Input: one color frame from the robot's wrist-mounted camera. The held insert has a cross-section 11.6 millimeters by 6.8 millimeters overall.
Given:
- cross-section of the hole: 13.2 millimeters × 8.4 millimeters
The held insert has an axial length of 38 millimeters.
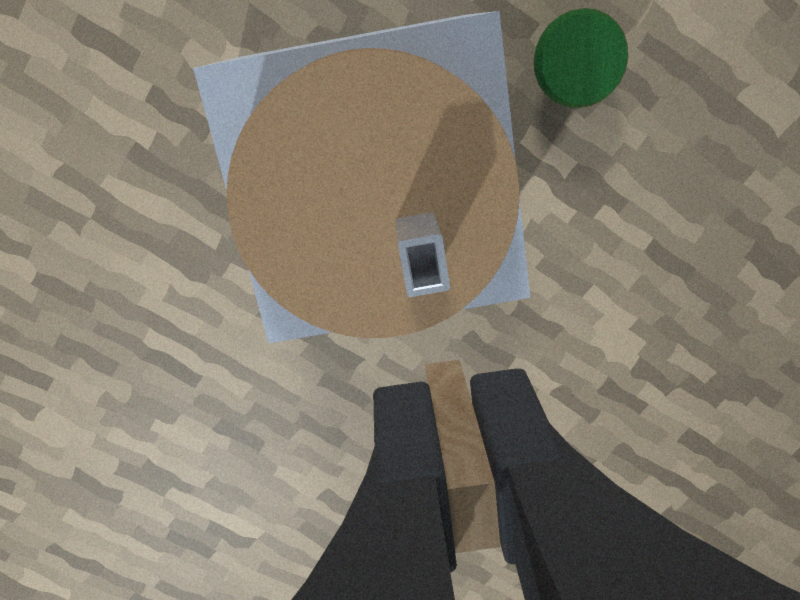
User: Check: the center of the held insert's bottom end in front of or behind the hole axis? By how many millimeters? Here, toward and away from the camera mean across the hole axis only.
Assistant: in front, 1.6 mm
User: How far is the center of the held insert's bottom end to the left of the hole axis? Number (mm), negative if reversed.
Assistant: 1.3
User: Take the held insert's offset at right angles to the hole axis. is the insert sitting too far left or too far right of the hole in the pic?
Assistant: too far left
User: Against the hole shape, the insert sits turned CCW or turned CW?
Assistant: CW
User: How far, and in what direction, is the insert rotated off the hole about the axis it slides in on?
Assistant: 3 degrees clockwise
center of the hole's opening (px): x=424, y=266
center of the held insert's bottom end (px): x=445, y=388
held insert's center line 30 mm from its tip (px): x=466, y=482
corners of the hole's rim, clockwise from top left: x=407, y=248, x=434, y=243, x=441, y=284, x=414, y=288
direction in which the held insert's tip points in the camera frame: [-0.05, -0.38, 0.92]
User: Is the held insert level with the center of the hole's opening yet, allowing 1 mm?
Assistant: no
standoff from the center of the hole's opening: 77.1 mm
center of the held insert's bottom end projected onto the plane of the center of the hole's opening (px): x=419, y=262
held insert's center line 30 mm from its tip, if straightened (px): x=464, y=482
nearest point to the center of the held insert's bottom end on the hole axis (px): x=452, y=393
